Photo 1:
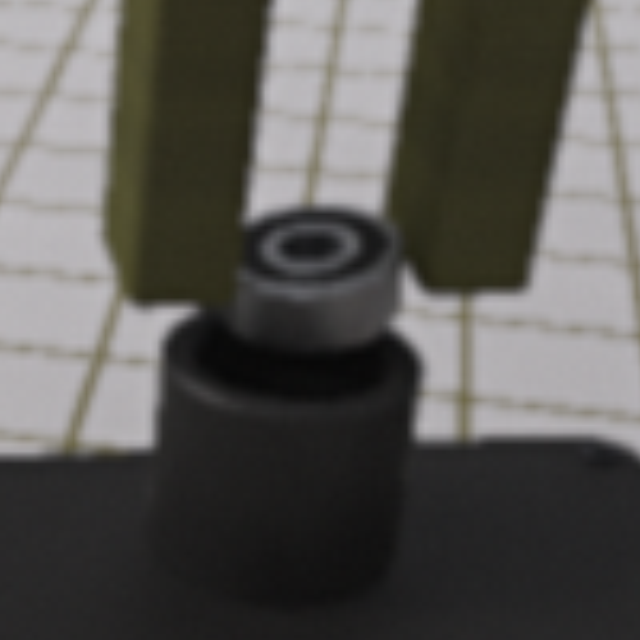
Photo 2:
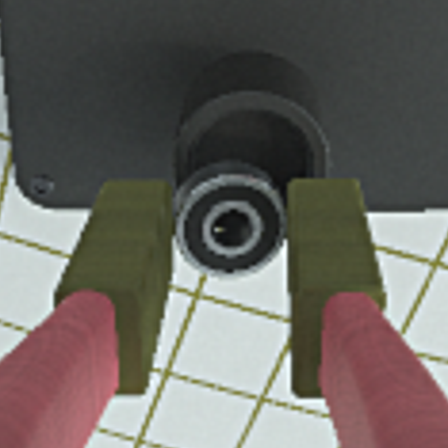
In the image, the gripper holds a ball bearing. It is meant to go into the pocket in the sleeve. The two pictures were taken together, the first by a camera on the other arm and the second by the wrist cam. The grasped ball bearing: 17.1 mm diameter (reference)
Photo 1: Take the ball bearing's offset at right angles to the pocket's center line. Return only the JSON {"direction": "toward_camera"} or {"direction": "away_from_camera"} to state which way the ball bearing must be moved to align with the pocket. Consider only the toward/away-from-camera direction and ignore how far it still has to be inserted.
{"direction": "toward_camera"}
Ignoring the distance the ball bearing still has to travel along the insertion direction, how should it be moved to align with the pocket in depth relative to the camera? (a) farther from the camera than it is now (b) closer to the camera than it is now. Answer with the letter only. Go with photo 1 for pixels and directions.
b
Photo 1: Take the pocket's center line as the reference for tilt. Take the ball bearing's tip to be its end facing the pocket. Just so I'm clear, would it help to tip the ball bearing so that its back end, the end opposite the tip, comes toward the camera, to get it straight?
No
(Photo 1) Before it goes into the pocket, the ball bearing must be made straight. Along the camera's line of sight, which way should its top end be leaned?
Away from the camera
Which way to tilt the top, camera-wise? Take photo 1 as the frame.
Away from the camera.
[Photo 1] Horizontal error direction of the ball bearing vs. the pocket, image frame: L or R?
R
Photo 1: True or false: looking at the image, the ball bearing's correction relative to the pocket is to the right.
False
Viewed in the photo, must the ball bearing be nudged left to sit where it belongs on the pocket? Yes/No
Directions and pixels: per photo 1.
Yes
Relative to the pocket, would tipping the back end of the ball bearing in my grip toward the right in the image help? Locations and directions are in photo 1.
Yes
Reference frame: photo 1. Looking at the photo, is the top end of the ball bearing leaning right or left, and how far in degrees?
Left, 8°
